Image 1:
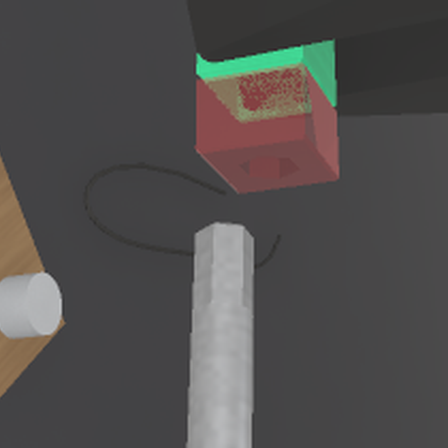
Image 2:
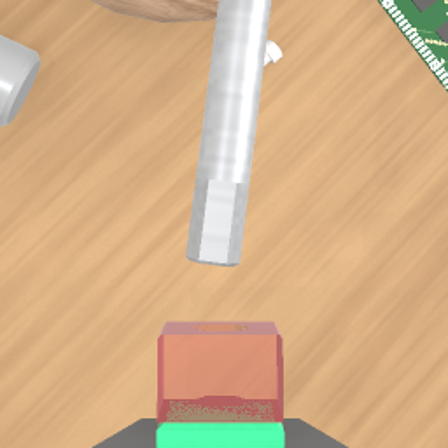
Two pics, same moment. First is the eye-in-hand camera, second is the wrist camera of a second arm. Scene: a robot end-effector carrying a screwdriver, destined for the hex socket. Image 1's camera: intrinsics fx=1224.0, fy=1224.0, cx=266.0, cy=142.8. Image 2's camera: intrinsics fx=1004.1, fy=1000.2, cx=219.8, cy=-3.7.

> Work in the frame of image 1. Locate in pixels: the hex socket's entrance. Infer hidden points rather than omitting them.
(269, 167)
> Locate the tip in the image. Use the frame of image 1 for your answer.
(224, 233)
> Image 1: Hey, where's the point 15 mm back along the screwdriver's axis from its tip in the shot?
(221, 358)
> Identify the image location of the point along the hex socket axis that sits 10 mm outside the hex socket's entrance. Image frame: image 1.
(270, 251)
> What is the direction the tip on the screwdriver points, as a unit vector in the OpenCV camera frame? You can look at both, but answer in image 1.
[0.00, -0.86, 0.52]
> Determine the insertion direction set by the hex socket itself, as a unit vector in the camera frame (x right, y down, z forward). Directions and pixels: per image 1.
[-0.01, -0.92, 0.40]
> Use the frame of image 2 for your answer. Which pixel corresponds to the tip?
(212, 263)
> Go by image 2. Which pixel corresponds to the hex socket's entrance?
(220, 327)
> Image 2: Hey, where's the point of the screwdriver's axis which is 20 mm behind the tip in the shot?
(232, 100)
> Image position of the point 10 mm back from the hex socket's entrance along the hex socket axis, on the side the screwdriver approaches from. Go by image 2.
(220, 238)
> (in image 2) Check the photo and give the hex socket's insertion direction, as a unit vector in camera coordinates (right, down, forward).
[0.00, 0.98, -0.20]
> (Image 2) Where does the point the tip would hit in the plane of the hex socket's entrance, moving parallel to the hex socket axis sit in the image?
(212, 321)
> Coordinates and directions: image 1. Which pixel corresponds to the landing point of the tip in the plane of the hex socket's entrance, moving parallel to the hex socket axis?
(224, 177)
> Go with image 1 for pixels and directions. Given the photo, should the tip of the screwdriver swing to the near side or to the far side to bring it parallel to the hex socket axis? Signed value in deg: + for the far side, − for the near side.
-7
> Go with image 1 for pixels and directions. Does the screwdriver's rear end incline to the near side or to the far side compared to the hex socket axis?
near side
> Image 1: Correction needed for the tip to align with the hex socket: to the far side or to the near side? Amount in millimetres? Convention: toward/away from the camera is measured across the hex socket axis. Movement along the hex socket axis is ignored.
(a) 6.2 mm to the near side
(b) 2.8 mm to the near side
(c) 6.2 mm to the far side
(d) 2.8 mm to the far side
b
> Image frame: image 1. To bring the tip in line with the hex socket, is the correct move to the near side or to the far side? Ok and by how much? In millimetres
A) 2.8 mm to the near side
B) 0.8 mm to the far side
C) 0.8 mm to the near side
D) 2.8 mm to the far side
A
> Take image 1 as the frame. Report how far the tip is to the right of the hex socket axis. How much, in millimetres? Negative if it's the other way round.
-5.1
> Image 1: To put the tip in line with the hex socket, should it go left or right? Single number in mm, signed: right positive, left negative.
5.1
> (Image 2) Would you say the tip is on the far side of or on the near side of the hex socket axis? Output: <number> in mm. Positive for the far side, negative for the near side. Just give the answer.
5.8
